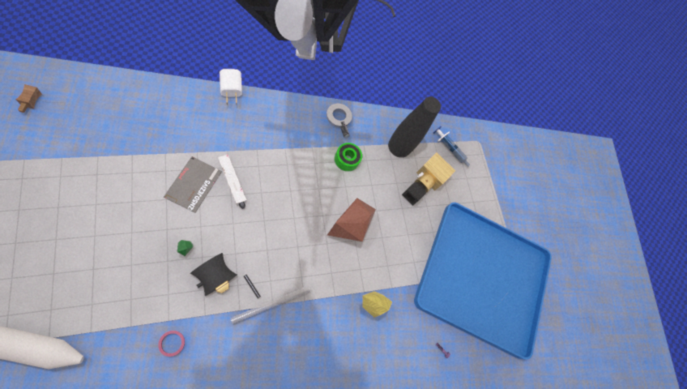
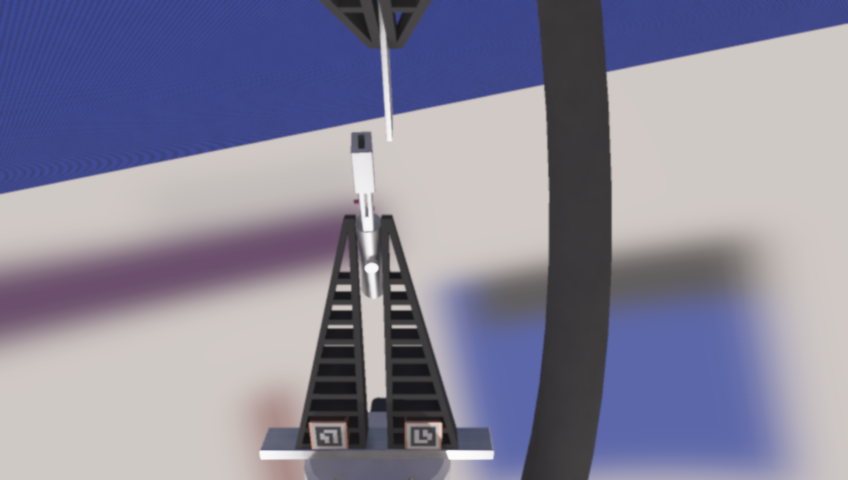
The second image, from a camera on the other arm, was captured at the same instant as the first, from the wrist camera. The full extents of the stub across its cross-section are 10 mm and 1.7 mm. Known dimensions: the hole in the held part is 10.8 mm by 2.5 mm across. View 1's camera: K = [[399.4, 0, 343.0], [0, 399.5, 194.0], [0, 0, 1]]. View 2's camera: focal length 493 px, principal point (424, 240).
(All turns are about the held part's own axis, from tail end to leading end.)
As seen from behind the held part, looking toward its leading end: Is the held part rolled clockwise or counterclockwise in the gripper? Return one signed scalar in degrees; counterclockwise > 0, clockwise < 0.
-6
